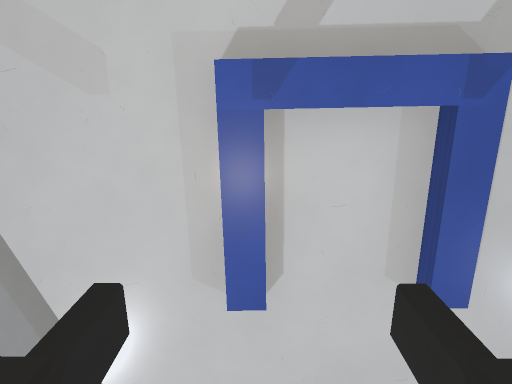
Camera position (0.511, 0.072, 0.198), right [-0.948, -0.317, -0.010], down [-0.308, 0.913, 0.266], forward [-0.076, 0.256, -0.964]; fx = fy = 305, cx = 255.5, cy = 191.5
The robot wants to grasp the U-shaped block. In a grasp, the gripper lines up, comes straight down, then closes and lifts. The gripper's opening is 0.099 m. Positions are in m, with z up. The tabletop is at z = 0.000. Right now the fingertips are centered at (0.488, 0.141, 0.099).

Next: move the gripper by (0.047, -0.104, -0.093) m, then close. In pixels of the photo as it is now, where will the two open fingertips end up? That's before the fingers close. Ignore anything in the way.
(152, 34) and (325, 33)

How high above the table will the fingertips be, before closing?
0.006 m

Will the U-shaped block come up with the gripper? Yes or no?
No

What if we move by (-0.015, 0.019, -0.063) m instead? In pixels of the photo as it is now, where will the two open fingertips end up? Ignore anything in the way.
(189, 272) and (355, 273)

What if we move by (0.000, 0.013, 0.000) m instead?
(121, 333) and (376, 334)

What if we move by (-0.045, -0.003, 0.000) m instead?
(243, 333) and (500, 334)

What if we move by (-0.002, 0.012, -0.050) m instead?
(165, 268) and (347, 268)

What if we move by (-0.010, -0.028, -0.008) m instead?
(177, 241) and (436, 241)

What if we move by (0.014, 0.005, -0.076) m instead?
(154, 230) and (314, 230)
